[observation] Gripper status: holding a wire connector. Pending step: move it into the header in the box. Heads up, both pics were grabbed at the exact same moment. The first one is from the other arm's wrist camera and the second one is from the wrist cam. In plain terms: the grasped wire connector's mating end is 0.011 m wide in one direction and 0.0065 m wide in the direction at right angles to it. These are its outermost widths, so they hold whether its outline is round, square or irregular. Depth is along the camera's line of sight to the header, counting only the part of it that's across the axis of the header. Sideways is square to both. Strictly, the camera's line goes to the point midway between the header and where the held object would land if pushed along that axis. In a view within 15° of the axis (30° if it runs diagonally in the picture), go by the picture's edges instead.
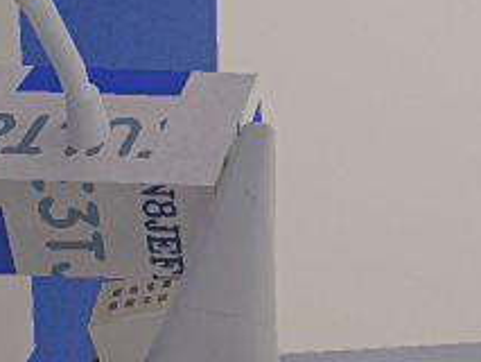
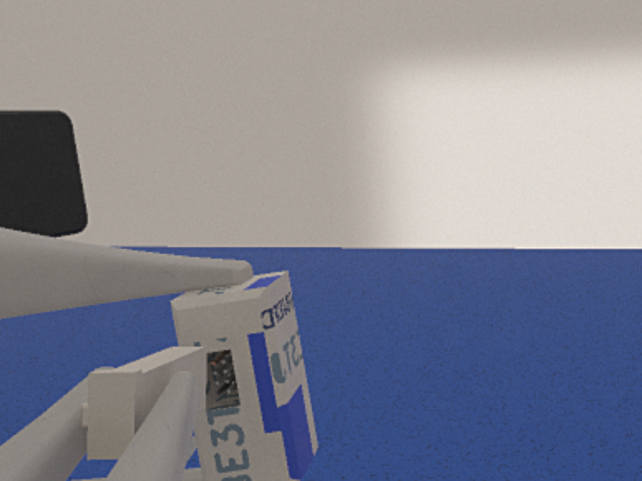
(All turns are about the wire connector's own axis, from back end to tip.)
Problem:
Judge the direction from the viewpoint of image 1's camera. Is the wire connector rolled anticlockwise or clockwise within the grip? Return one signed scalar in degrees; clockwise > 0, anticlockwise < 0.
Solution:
5
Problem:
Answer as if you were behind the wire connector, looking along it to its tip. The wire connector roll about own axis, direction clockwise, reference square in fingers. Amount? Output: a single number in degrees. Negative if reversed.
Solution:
-5
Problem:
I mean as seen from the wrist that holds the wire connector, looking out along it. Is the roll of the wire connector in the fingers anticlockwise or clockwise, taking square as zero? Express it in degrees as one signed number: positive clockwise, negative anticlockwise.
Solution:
-5
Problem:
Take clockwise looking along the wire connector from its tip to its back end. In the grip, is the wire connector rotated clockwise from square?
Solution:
yes
